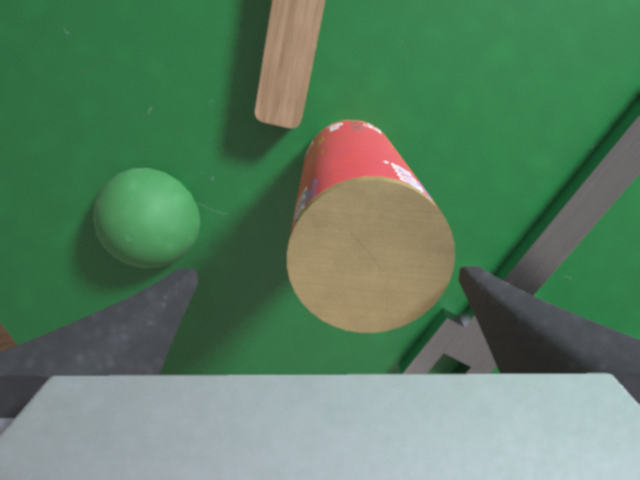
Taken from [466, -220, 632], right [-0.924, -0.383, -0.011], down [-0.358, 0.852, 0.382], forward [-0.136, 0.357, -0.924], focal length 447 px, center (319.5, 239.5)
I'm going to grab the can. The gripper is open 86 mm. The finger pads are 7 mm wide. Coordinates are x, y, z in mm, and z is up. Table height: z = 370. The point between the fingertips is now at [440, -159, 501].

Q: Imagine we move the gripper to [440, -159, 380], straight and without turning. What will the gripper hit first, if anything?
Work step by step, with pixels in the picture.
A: Path of the gripper's tip: [327, 275] to [326, 180]
Height above the table: 131 mm to 10 mm
After 70 mm, the body of the gripper hits the can at [295, 290].
Answer: The can

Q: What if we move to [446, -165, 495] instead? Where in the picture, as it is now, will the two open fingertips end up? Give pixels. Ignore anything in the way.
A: [189, 245] and [446, 243]

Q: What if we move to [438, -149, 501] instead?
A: [193, 302] and [448, 300]
